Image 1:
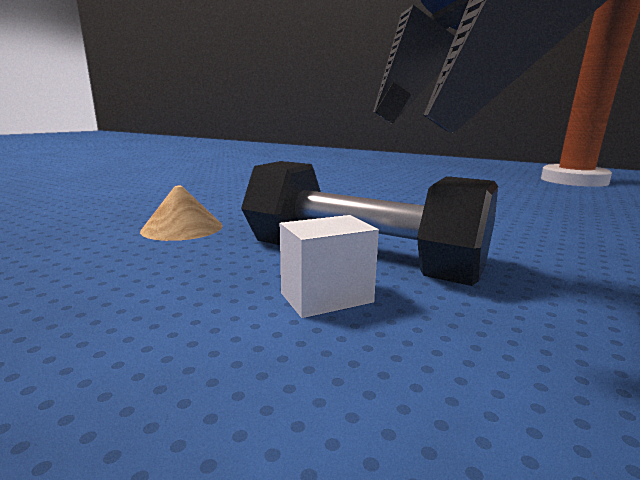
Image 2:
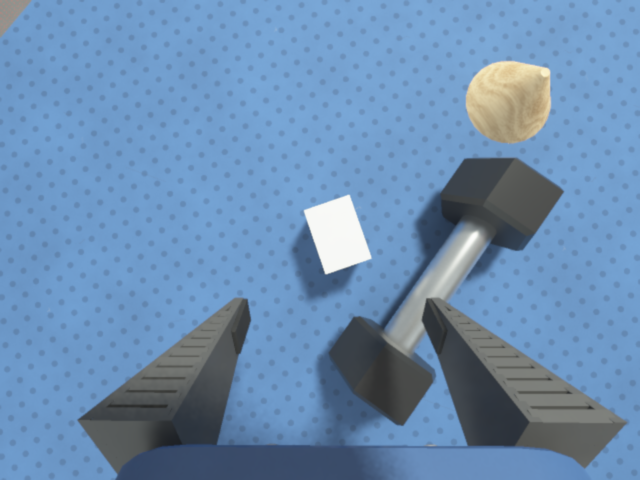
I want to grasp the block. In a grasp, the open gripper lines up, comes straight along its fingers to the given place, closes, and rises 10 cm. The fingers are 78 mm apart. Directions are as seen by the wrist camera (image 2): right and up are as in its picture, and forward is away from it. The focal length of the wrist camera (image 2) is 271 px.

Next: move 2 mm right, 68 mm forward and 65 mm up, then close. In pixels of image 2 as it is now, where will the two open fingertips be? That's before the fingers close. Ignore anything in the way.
(277, 191) and (389, 191)

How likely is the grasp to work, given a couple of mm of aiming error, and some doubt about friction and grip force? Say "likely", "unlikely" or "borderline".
borderline
